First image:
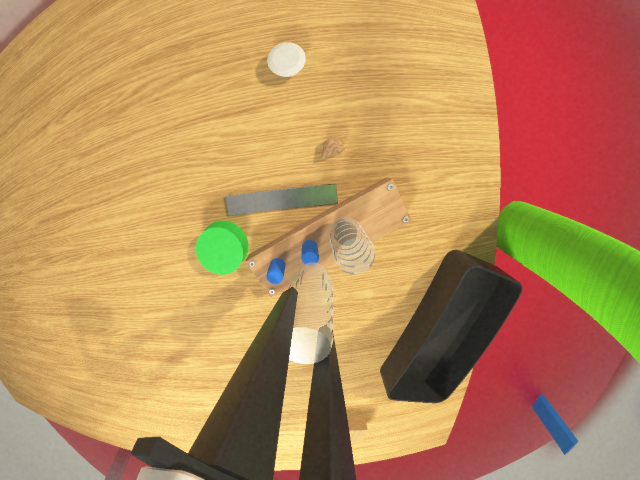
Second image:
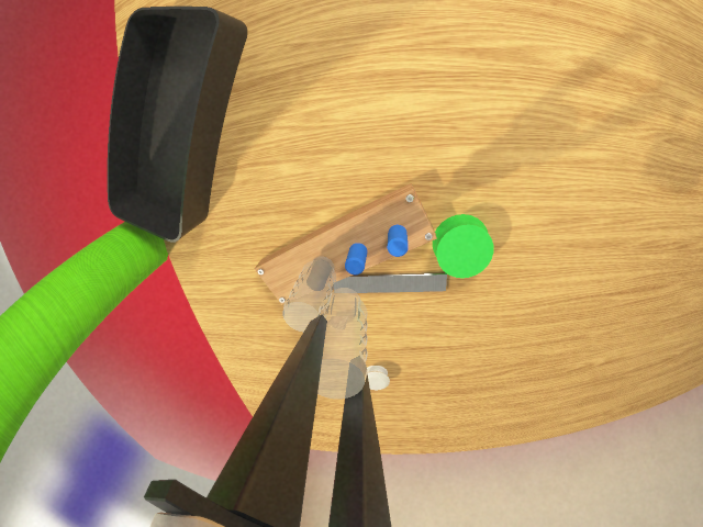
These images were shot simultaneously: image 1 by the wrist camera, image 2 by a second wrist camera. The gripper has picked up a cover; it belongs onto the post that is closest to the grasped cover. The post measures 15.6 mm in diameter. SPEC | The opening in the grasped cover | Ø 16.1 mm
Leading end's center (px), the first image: (312, 275)
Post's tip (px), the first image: (310, 258)
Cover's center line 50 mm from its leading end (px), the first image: (307, 319)
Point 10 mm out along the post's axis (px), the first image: (310, 263)
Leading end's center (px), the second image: (344, 301)
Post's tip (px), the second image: (354, 267)
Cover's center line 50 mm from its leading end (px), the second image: (338, 350)
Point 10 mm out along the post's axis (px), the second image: (352, 274)
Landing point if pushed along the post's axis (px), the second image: (352, 270)
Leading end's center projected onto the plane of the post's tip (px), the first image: (312, 255)

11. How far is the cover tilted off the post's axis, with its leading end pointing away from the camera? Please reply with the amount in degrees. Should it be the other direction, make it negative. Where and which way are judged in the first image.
-5

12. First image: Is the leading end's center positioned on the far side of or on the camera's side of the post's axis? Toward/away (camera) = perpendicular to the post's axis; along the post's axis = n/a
Camera's side

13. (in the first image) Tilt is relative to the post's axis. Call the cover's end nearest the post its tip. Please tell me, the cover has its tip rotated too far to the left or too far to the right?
Too far to the right.

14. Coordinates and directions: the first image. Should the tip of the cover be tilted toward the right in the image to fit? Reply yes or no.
no

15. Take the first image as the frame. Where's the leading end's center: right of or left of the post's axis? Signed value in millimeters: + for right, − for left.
1.8

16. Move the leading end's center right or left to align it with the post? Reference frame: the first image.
Left

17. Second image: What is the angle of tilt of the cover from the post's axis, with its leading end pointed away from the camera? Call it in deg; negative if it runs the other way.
6
